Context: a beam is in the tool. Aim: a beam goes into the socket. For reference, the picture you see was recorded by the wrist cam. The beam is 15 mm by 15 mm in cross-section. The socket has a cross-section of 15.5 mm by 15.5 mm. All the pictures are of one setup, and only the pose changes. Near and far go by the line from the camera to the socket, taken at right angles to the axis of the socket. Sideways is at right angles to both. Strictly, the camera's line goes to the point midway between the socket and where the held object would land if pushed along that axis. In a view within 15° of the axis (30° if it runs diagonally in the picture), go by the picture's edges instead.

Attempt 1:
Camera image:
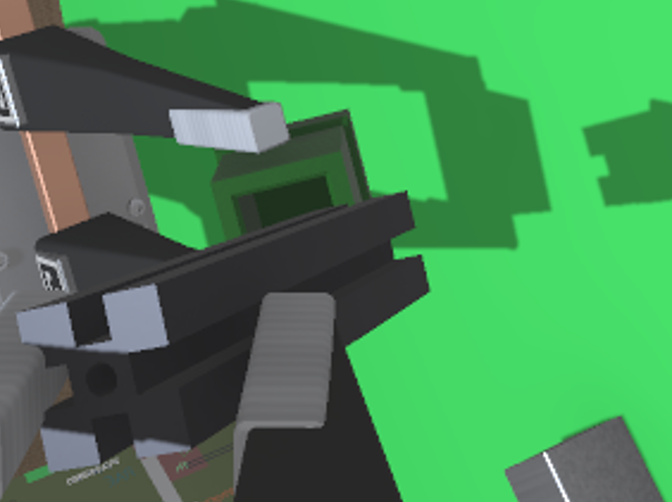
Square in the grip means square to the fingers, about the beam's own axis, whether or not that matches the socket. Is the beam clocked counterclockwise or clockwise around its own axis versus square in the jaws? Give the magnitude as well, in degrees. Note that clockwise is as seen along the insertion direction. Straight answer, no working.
counterclockwise, 14°
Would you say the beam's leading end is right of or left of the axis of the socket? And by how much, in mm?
right, 12.7 mm
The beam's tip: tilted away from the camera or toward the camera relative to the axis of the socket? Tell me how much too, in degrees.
away, 7°
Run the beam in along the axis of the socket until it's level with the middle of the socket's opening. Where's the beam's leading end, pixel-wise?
(369, 197)
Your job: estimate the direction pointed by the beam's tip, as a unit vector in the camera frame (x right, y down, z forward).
[0.32, 0.00, 0.95]

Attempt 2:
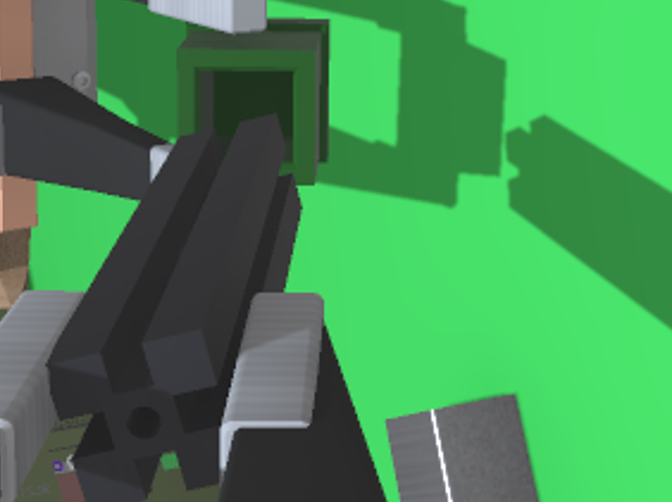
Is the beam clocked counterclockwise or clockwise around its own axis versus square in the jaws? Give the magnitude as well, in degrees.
counterclockwise, 15°
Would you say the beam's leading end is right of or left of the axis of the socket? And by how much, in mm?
right, 1.2 mm
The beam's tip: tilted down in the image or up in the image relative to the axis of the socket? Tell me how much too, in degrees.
up, 2°
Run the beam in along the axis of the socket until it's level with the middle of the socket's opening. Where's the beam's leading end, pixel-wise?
(253, 137)
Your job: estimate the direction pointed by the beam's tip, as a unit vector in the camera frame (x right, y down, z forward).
[0.02, -0.20, 0.98]

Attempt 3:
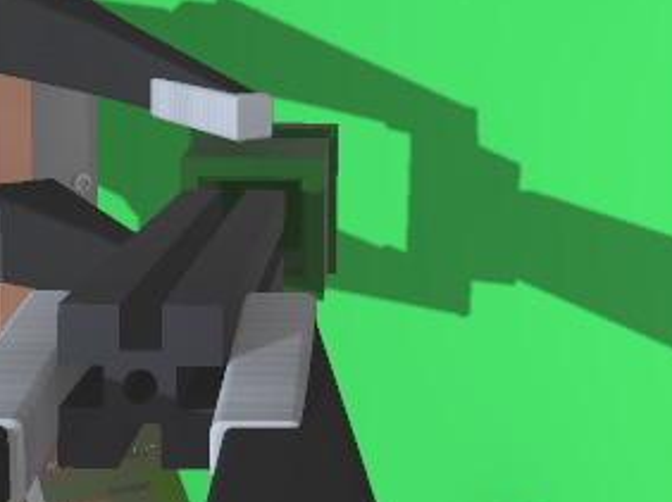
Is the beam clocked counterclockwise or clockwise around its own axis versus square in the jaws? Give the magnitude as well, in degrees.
0°
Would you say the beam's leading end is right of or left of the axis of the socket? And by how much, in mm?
left, 1.6 mm
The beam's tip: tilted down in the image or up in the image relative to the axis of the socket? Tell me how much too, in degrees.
down, 4°
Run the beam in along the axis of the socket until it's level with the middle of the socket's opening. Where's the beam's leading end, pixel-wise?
(241, 220)
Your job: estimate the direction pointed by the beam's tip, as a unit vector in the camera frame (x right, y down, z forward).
[0.01, -0.02, 1.00]

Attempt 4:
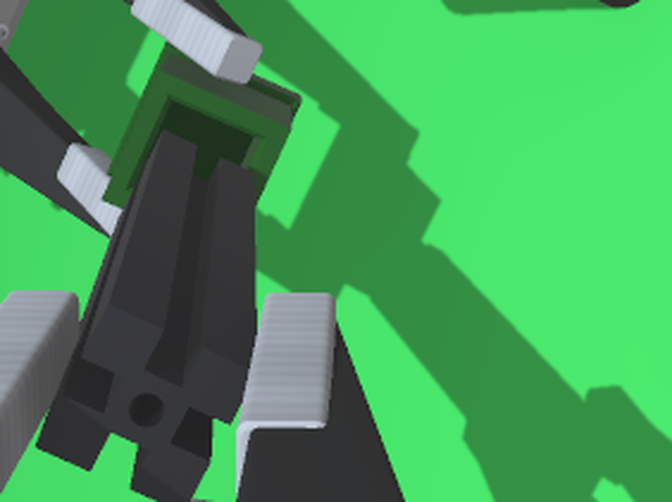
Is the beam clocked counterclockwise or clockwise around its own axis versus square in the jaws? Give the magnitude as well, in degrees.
clockwise, 27°
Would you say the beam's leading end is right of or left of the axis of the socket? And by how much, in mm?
left, 0.7 mm
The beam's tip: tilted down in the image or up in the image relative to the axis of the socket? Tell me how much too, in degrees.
up, 1°
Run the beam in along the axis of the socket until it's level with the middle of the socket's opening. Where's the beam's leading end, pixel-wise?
(192, 175)
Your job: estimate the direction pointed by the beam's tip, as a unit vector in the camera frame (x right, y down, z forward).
[-0.08, -0.14, 0.99]

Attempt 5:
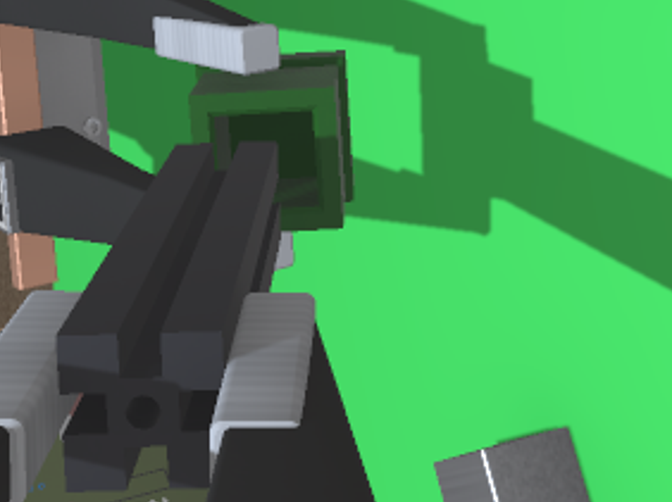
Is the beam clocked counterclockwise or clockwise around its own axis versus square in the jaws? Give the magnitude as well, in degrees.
counterclockwise, 2°
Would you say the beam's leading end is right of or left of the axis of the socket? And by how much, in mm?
left, 4.9 mm
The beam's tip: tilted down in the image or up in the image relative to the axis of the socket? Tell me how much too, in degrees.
0°
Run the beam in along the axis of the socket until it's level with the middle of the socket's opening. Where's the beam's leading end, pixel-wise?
(235, 173)
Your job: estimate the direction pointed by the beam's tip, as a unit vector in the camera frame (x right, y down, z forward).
[0.00, -0.15, 0.99]

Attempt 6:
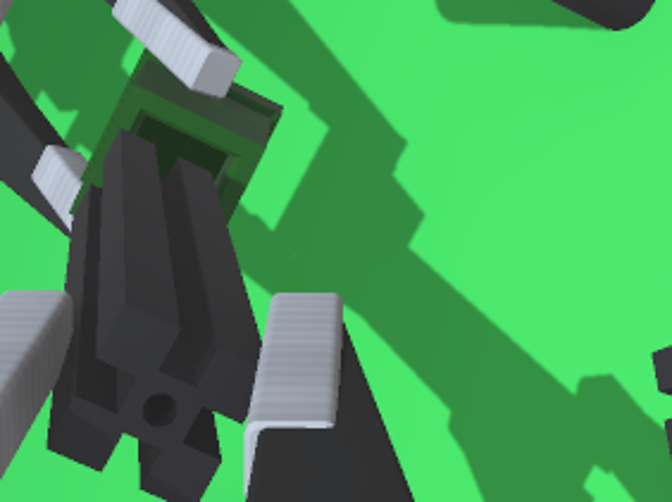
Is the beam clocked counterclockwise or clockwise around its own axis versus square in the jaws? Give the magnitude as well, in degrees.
clockwise, 29°
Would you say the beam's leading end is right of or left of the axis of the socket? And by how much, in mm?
left, 2.7 mm
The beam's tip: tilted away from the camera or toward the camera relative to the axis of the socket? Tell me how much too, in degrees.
away, 4°
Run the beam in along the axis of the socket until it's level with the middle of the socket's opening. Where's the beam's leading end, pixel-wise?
(149, 179)
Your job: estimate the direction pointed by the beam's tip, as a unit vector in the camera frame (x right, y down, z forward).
[-0.18, -0.14, 0.97]

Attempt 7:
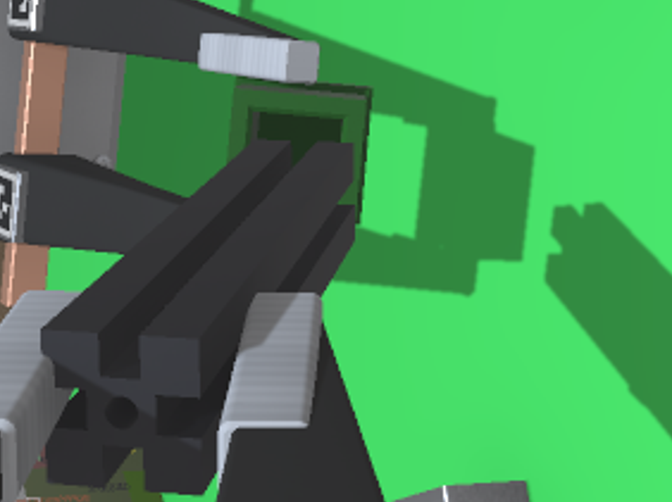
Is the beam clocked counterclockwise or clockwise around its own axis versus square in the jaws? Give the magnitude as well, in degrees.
counterclockwise, 1°
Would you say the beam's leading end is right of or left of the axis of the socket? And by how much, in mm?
right, 2.7 mm
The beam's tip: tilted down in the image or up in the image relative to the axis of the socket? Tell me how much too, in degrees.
up, 9°
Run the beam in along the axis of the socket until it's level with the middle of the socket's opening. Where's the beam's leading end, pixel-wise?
(309, 170)
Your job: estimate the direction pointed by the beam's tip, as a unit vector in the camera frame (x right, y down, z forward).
[0.17, -0.15, 0.97]

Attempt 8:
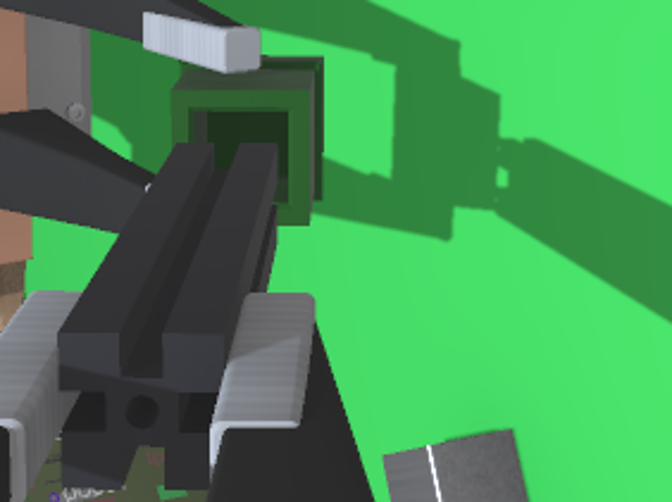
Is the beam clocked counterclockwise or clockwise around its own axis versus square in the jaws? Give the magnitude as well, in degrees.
0°
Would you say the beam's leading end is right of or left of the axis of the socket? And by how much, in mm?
0.0 mm
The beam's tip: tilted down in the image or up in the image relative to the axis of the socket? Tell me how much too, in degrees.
0°
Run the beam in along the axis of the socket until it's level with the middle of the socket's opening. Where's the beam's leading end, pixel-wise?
(240, 158)
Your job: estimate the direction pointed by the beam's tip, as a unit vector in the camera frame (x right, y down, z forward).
[0.00, -0.14, 0.99]
